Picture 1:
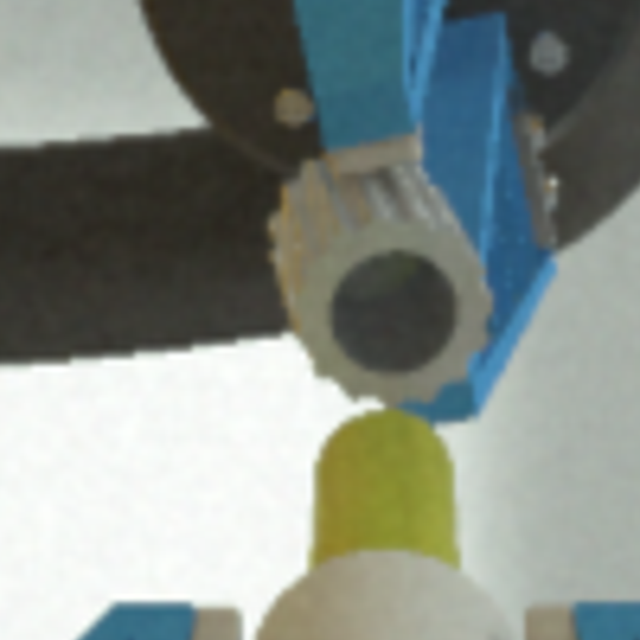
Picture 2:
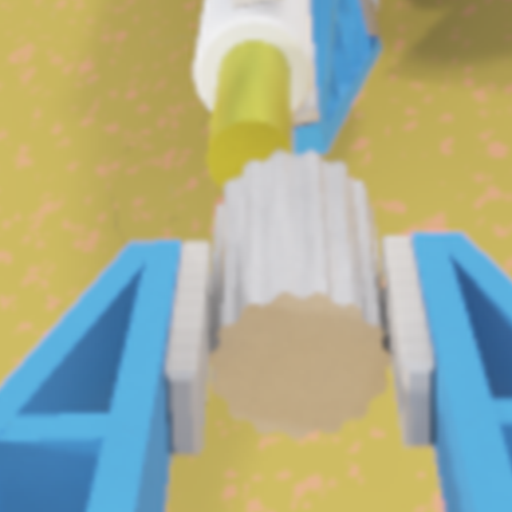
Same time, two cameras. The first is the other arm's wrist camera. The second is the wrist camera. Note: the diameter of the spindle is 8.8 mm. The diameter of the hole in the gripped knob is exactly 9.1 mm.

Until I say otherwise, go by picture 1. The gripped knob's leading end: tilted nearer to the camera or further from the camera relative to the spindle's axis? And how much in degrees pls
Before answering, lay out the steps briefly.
Leading end at (394, 313)
20 mm back along its center line: (359, 232)
If it were straight, that would be at (393, 226)
The difference has a component of 5.4 px further from the camera
At about 12.21 px/mm, that's 5.4 / 12.21 = 0.4 mm
Its rear end leans asin(0.4 / 20) = 1° that way, so its leading end points nearer to the camera
Answer: Nearer, 1°
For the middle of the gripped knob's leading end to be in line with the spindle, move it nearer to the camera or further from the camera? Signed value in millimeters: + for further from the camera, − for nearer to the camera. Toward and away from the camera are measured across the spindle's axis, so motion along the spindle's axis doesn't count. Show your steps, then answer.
Picture 1: leading end at (394, 313), spindle at (383, 473)
Picture 2: leading end at (294, 218), spindle at (250, 160)
Let g be the gap along the axis, d the offset away from picture 1's camera, and s the offset to the right in picture 1
s ≈ 0.7 mm
In picture 1 it looks 11.0 mm out along the axis: 0.4 g - 0.92 d + 0.01 s = 11.0
In picture 2 it looks 5.0 mm out along the axis: 0.4 g + 0.26 d - 0.88 s = 5.0
Solving: g = 17.0 mm, d = -4.6 mm
Answer: 4.6
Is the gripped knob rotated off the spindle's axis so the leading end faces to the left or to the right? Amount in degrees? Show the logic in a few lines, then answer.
Leading end at (394, 313)
20 mm back along its center line: (359, 232)
If it were straight, that would be at (393, 226)
The difference has a component of 33.7 px to the left
At about 12.8 px/mm, that's 33.7 / 12.8 = 2.6 mm
Its rear end leans asin(2.6 / 20) = 7° that way, so its leading end points to the right
Answer: Right, 7°
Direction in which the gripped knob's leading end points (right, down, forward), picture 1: [0.13, 0.24, -0.96]
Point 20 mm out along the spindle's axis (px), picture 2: (246, 253)
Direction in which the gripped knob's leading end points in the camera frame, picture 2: [-0.03, -0.40, 0.92]
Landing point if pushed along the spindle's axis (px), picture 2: (292, 143)
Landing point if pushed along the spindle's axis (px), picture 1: (395, 405)
